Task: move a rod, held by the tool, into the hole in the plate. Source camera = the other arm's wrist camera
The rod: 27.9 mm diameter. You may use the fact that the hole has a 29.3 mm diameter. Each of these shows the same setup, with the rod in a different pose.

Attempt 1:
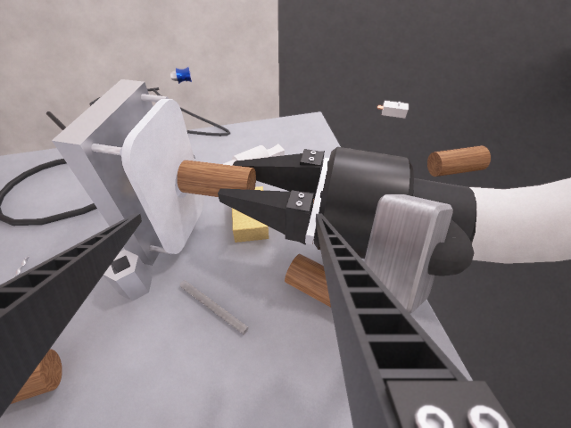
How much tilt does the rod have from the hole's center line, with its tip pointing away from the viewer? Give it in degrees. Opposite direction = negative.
0
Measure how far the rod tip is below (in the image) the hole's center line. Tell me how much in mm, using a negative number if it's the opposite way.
-5
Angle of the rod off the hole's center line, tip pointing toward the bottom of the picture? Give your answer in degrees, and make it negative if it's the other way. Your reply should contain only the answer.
2
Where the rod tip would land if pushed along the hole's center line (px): [183, 176]
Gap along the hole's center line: 2 mm

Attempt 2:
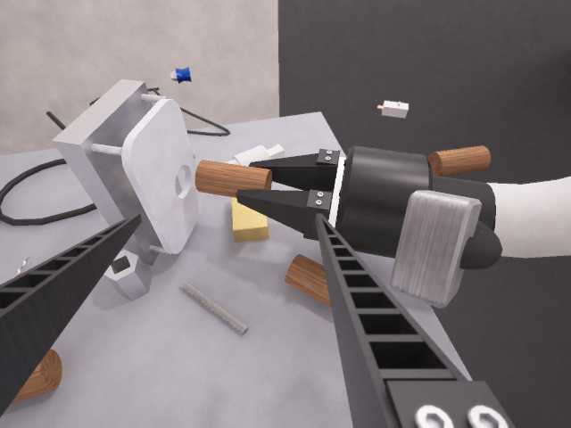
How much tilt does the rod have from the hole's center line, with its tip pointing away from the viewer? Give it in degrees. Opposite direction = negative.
0
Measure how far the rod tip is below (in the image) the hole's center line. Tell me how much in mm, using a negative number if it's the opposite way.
-7
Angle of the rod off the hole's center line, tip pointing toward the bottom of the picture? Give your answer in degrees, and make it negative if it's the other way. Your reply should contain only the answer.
0
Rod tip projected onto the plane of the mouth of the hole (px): [186, 173]
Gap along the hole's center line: 15 mm

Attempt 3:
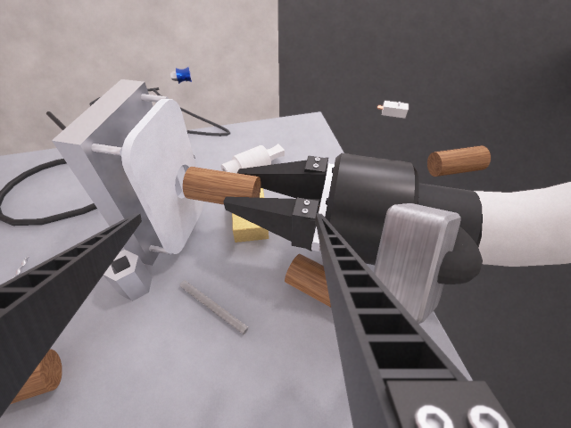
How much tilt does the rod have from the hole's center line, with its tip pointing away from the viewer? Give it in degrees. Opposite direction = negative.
0
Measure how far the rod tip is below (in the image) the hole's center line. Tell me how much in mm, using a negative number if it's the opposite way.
0
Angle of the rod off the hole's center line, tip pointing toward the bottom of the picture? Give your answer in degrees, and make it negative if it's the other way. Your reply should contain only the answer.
0
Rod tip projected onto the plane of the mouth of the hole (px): [183, 181]
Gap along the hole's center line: 6 mm

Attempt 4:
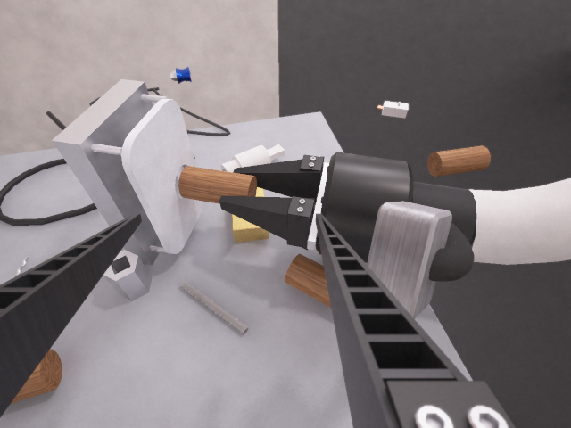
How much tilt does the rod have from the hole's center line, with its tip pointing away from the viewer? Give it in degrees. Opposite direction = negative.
0
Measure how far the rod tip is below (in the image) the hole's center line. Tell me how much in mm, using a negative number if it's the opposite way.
0
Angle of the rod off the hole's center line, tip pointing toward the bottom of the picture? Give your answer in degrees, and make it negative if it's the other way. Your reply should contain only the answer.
0
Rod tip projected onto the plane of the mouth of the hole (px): [183, 181]
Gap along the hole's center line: 3 mm

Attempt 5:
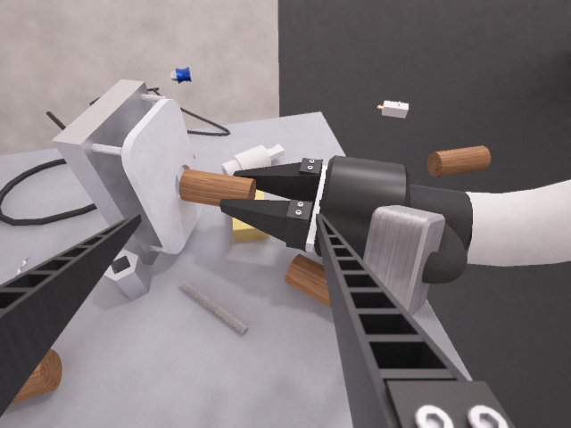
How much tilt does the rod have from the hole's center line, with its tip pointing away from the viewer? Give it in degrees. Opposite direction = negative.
-2
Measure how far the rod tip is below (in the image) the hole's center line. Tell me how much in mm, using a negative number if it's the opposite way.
2
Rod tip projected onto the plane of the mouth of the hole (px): [184, 184]
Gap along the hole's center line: 2 mm

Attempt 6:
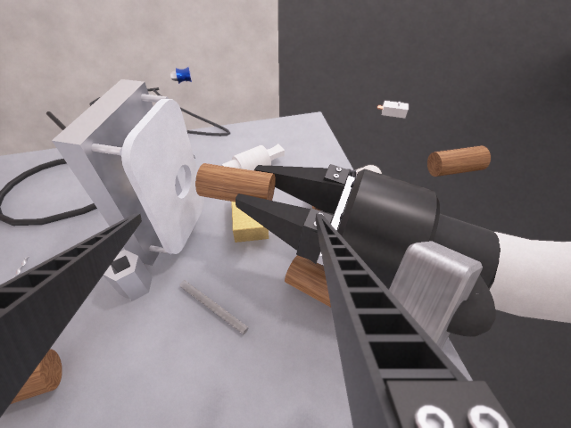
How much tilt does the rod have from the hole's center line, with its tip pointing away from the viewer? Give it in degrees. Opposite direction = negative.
0
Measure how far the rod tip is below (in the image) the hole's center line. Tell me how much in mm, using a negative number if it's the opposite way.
-4
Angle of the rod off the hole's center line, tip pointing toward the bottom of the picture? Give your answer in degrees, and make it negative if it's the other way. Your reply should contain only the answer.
0
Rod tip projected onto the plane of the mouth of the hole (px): [181, 176]
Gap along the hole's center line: 19 mm

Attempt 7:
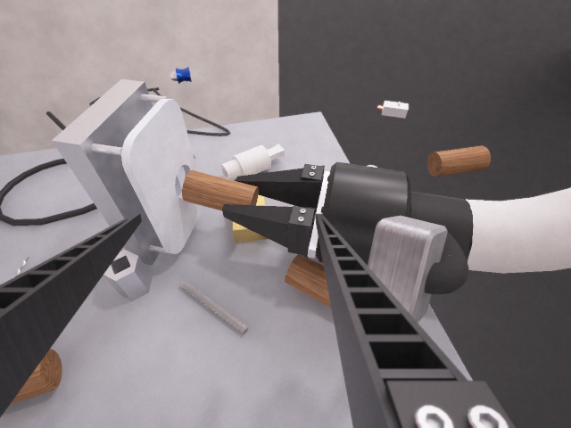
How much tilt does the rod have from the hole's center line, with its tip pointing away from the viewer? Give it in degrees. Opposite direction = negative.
-4
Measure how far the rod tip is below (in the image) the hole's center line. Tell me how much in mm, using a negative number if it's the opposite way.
3
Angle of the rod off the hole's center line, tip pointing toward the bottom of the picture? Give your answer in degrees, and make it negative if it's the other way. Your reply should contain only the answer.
-5
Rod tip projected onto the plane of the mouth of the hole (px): [185, 185]
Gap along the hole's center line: 4 mm

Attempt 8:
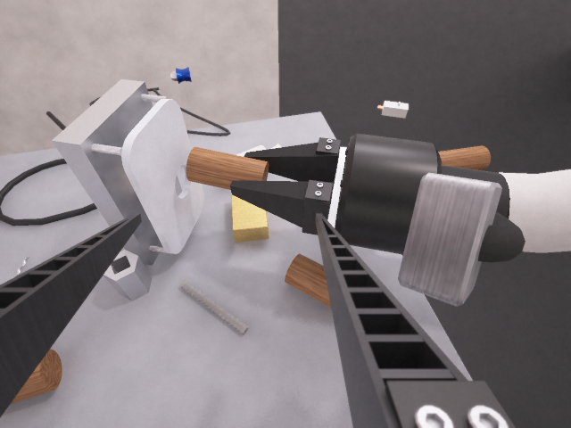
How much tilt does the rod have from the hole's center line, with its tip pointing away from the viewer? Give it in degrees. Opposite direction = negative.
-5
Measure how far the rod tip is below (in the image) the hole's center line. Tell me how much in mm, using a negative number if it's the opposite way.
-15
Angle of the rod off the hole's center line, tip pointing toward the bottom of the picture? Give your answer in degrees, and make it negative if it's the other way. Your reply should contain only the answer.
-3
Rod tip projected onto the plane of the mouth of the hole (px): [177, 161]
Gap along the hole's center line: 14 mm
